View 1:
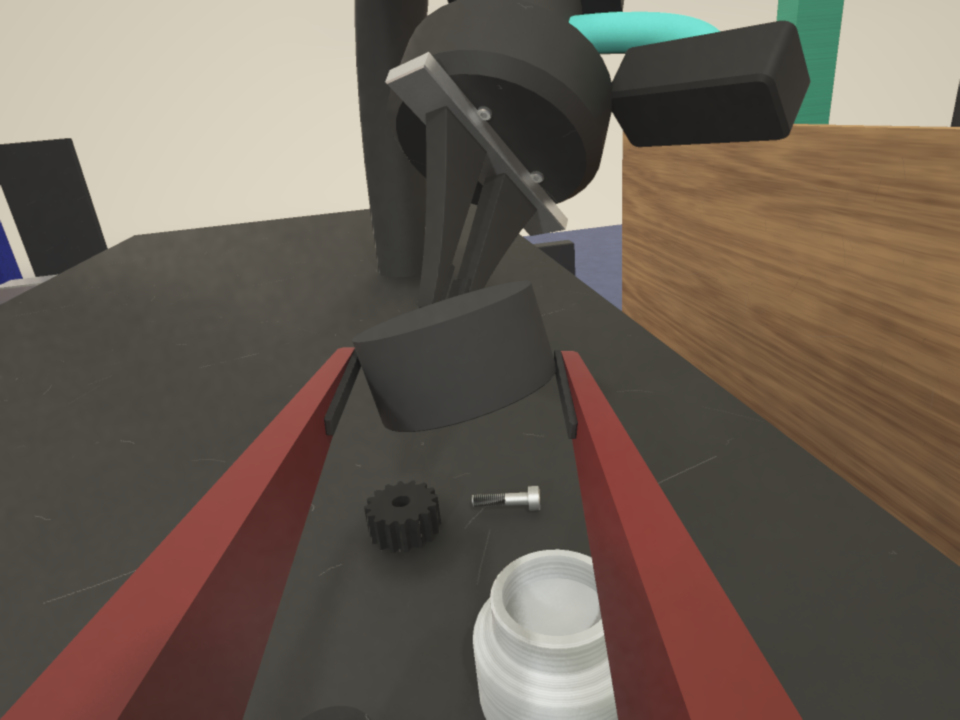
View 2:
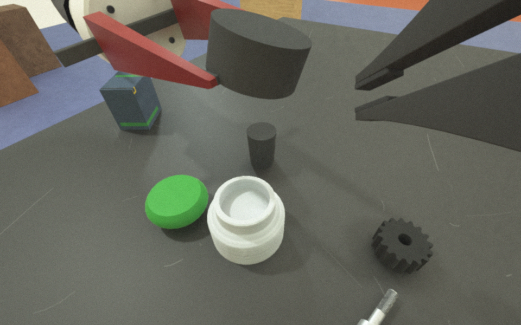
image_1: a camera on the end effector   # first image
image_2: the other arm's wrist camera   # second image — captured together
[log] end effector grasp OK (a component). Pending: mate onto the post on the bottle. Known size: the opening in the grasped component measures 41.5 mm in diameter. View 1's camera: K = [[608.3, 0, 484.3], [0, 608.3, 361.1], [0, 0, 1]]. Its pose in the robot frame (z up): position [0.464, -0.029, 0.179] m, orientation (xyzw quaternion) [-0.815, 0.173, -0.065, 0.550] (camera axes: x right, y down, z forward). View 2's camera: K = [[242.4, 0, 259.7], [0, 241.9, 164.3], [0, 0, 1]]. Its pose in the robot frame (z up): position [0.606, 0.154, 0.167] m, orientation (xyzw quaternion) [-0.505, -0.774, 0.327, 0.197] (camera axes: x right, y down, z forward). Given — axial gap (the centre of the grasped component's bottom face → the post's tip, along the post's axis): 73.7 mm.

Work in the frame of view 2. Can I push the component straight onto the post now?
No. Swing the component's top 16 deg left, pivoting on its bottom. Move the component 9.7 mm left and 18.7 mm closer to the camera. Then guide it straight on.
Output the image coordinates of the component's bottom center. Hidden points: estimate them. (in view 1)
(469, 393)
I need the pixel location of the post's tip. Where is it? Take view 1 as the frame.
(555, 592)
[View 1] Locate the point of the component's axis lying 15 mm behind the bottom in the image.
(450, 336)
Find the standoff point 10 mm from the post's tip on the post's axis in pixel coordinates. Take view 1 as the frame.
(554, 566)
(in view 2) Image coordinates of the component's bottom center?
(251, 75)
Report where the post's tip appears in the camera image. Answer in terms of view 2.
(244, 198)
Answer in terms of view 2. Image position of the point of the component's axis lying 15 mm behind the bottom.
(259, 43)
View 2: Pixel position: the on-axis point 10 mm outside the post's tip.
(243, 188)
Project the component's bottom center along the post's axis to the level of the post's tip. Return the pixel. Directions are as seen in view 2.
(257, 175)
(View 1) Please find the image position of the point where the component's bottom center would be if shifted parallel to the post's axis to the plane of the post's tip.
(492, 617)
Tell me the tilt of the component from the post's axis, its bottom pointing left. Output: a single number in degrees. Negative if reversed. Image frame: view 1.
-13
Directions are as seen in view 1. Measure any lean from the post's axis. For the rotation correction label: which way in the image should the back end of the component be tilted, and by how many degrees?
Right, 13°
